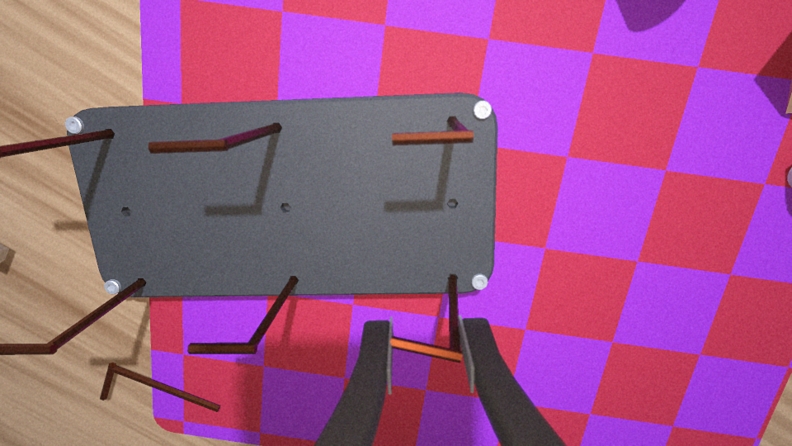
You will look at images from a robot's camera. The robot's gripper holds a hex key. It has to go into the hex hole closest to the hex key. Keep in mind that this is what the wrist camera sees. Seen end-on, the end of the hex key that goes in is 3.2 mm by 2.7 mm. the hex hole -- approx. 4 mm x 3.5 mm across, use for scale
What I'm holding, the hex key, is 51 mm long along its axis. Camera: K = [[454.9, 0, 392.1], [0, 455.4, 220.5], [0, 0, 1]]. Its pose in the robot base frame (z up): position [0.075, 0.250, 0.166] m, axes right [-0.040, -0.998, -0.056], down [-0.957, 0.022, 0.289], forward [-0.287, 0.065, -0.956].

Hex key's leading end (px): (452, 278)
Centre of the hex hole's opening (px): (452, 278)
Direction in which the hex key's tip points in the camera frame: [0.11, -0.29, 0.95]
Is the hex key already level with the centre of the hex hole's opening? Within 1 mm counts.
Yes
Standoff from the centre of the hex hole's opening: 0.2 mm
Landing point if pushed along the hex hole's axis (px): (452, 278)
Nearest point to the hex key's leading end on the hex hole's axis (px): (452, 278)
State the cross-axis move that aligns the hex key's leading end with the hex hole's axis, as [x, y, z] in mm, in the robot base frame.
[0.1, -0.1, 0.0]
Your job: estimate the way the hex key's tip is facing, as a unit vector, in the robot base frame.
[0.00, -0.06, -1.00]
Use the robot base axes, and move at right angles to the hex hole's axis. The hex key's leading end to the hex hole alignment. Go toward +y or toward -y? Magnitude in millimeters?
0.1 mm -y
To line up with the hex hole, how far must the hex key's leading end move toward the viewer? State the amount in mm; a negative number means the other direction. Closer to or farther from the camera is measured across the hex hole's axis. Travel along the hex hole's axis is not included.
0.1
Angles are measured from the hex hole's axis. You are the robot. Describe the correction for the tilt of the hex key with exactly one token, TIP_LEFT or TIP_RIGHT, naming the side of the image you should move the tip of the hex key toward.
TIP_LEFT
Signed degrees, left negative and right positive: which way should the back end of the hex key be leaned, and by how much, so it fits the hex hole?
+3°
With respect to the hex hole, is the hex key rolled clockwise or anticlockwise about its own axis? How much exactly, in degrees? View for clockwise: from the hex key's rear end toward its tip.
Hard to tell from this view: somewhere between 35 degrees clockwise and 5 degrees clockwise. I'd look again from closer, or from another side.
